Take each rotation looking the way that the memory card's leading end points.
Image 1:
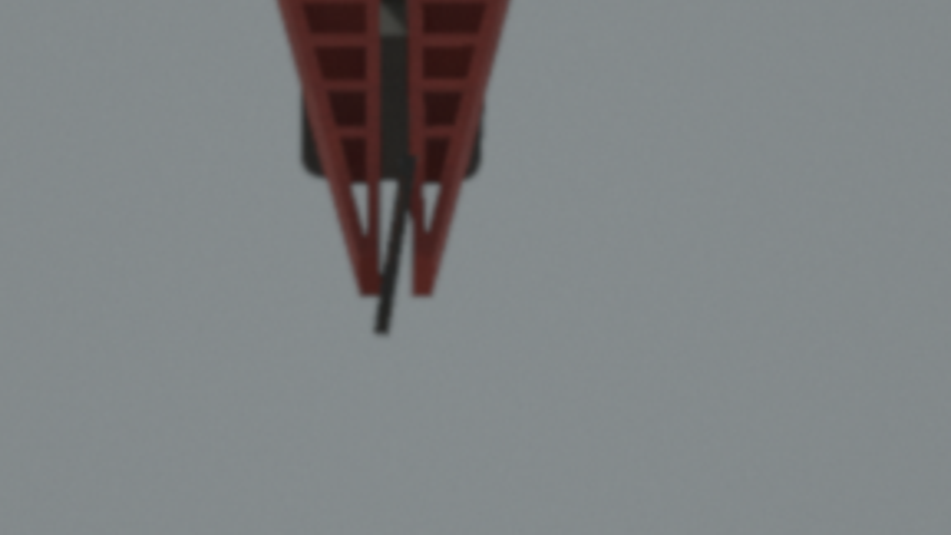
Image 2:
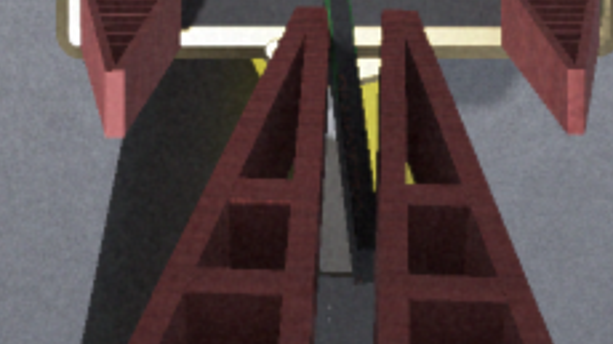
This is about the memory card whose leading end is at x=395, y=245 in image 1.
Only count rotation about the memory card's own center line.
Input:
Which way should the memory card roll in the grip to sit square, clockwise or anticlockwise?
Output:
Clockwise
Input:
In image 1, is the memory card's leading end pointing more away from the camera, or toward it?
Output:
Toward
